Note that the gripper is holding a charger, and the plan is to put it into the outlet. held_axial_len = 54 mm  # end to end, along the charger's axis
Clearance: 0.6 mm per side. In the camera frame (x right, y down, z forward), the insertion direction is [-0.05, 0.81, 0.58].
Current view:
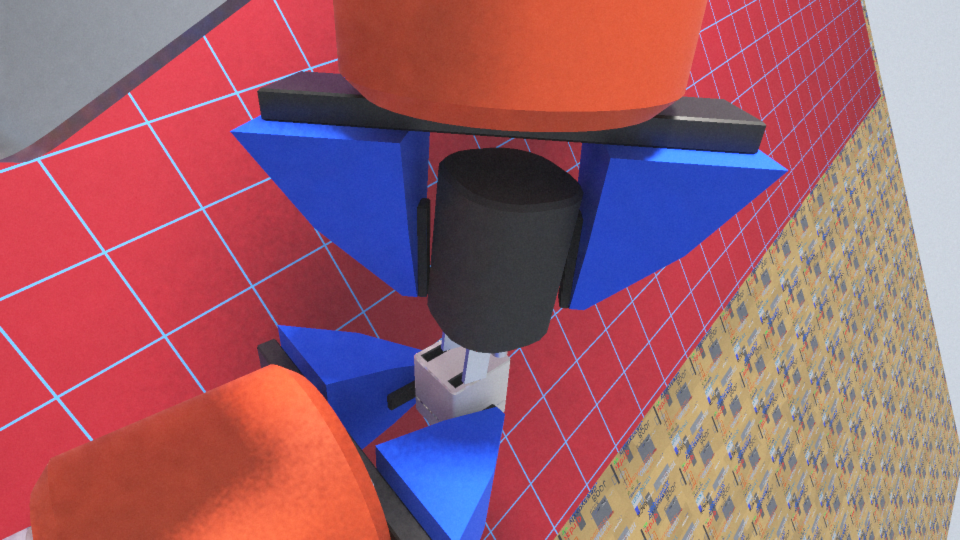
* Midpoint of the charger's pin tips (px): (479, 358)
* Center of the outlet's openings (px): (462, 356)
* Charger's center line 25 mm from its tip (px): (492, 283)
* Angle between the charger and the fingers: 6°
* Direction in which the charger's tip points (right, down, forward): [-0.12, 0.82, 0.56]
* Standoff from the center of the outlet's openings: 9.2 mm
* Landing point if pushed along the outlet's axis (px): (478, 381)
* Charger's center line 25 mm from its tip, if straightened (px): (484, 284)
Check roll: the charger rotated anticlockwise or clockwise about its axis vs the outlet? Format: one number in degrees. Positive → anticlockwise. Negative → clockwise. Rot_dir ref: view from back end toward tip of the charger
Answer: -13
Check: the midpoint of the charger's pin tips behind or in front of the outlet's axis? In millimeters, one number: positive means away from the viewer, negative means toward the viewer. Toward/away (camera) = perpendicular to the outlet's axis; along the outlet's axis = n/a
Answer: -9.5
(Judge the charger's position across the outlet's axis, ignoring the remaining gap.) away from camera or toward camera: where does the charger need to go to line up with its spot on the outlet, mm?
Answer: away from camera, 9.5 mm
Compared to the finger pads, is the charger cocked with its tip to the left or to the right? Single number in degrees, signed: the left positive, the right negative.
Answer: +4
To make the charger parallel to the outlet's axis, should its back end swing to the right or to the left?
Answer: Left
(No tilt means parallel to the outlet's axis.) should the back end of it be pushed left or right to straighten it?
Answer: left
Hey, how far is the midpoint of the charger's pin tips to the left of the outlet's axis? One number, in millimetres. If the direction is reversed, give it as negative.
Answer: -4.9
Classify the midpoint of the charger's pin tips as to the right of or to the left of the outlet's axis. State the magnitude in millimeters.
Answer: Right, 4.9 mm
